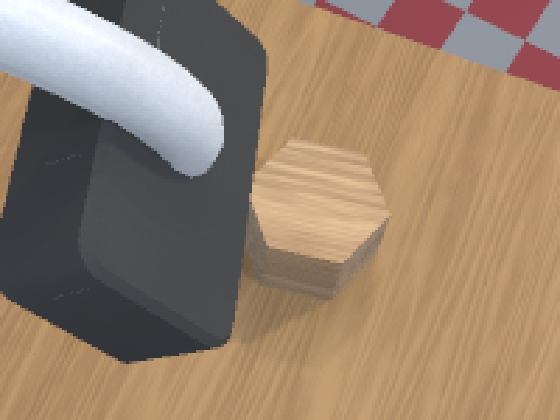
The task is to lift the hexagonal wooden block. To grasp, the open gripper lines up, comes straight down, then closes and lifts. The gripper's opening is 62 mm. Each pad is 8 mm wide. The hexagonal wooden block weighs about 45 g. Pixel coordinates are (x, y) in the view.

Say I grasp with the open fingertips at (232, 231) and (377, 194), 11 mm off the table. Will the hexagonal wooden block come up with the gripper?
Yes
